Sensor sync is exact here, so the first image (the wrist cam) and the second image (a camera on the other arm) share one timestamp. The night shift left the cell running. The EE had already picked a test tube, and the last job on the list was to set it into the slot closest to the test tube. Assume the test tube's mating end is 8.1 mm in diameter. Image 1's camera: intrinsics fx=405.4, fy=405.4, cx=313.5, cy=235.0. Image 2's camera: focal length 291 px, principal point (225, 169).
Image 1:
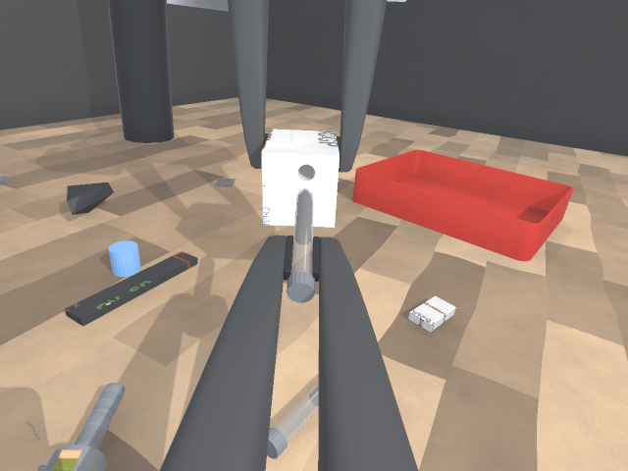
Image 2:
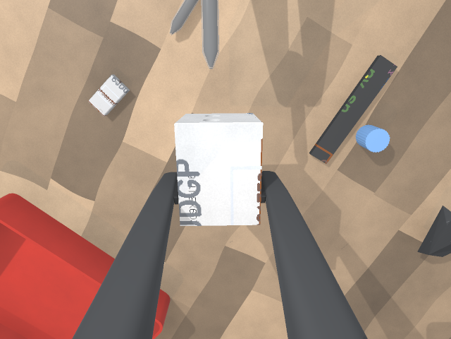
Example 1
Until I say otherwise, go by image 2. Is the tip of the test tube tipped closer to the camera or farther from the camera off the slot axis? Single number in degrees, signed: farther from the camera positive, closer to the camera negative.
-10

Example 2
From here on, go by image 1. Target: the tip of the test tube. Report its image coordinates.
(305, 189)

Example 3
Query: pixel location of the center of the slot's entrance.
(306, 172)

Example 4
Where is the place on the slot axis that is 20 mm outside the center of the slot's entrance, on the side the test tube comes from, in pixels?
(305, 185)

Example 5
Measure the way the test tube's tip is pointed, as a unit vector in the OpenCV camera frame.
[0.01, -0.61, 0.79]

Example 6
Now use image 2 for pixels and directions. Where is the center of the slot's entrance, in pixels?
(211, 120)

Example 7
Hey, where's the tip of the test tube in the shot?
(211, 68)

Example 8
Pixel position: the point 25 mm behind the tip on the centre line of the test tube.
(210, 13)

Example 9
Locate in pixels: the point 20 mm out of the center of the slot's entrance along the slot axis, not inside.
(210, 78)

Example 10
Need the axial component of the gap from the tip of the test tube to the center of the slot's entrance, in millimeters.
24.6 mm

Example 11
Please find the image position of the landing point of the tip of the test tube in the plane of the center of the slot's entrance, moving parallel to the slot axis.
(212, 119)

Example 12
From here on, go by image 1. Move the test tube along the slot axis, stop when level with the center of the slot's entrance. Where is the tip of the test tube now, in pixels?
(306, 173)

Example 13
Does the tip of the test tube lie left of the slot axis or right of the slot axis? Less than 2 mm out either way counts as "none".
none
